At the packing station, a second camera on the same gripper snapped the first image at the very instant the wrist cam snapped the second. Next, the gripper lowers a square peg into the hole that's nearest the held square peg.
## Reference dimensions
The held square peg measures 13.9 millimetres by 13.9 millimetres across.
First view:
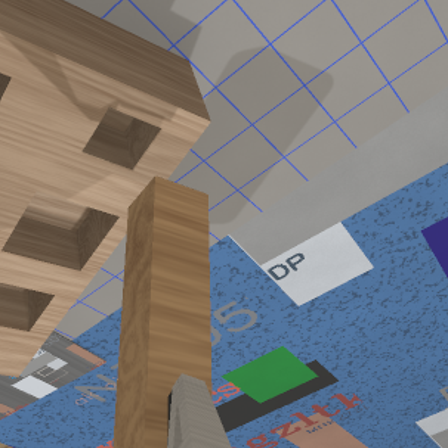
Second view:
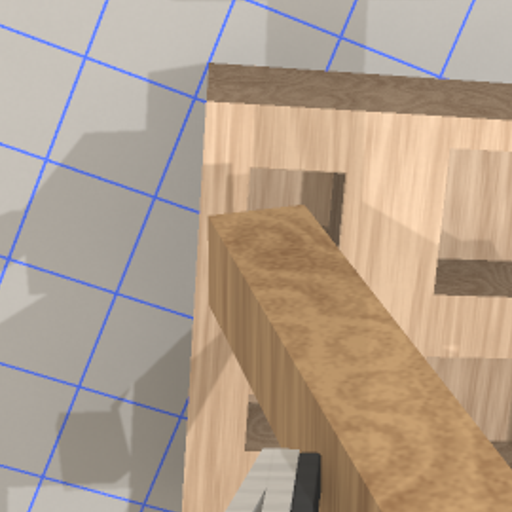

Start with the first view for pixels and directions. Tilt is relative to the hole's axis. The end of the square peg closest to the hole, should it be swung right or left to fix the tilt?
It should be swung left.
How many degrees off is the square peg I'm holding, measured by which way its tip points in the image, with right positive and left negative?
12°
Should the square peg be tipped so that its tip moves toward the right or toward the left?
Its tip should move toward the left.
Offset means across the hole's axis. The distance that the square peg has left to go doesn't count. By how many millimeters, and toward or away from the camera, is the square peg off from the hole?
3.1 mm toward the camera.
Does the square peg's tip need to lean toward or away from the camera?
It needs to lean away from the camera.
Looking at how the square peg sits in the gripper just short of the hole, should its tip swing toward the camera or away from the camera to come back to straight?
Its tip should swing 8° away from the camera.
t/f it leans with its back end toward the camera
false
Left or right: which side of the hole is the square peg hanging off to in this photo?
right
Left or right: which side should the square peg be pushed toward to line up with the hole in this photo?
left
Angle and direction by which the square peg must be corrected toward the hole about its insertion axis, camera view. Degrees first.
4° clockwise
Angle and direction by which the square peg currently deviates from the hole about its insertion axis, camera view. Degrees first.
4° counterclockwise
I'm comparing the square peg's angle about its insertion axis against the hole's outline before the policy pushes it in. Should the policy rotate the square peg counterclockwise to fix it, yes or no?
No.
